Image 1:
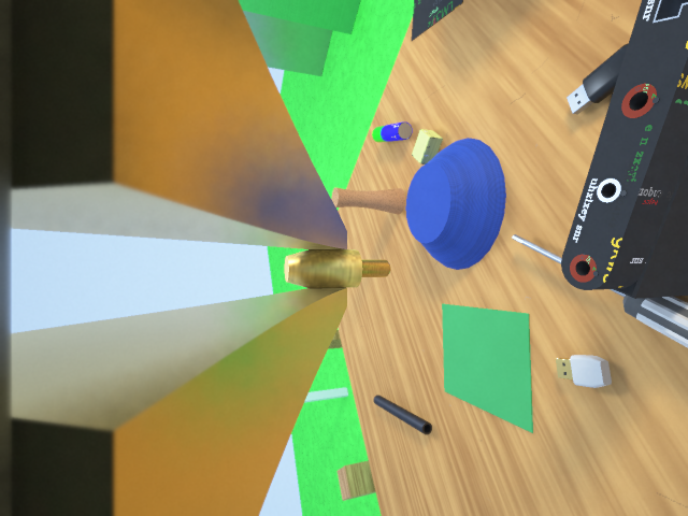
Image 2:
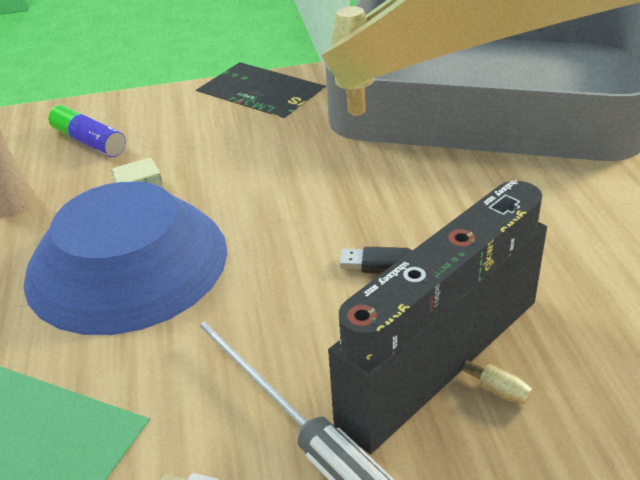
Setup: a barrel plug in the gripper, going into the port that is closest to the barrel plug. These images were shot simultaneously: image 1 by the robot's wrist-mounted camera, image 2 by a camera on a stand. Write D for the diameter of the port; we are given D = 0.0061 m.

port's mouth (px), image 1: (582, 268)
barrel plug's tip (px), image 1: (388, 268)
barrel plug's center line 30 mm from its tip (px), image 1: (294, 269)
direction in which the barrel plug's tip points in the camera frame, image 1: [0.95, 0.00, 0.32]
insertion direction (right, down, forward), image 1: [0.94, -0.01, 0.35]
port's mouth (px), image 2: (362, 315)
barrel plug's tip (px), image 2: (357, 112)
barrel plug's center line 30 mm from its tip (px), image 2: (350, 19)
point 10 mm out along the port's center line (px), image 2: (361, 296)
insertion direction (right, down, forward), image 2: [0.06, 0.77, 0.63]
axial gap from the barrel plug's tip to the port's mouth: 88 mm
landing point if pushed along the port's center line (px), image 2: (363, 313)
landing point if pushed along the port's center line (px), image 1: (582, 265)
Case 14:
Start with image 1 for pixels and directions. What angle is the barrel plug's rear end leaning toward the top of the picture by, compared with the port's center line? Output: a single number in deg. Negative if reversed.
+0.4
